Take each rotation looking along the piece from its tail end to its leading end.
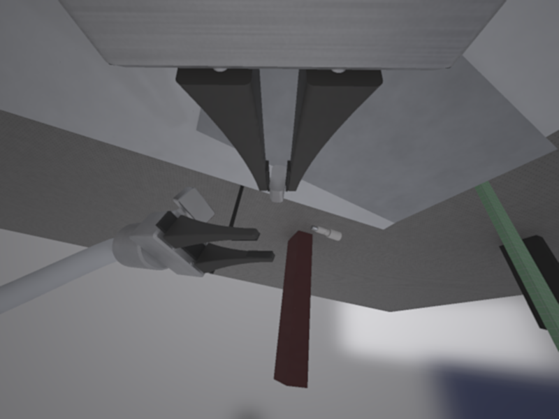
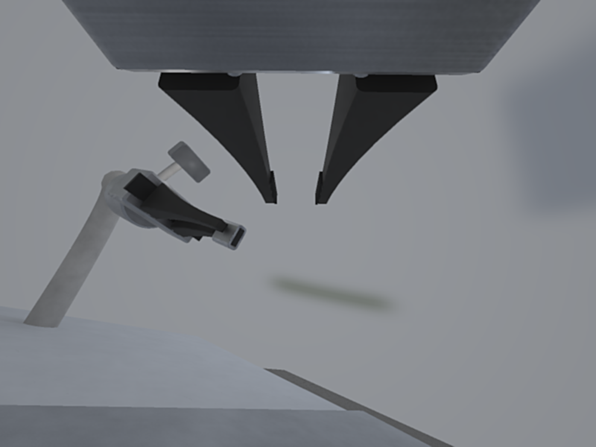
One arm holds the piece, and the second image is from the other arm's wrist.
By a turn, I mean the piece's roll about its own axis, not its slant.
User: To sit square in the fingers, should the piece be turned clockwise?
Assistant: no

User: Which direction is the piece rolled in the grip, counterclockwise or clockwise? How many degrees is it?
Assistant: clockwise, 6 degrees
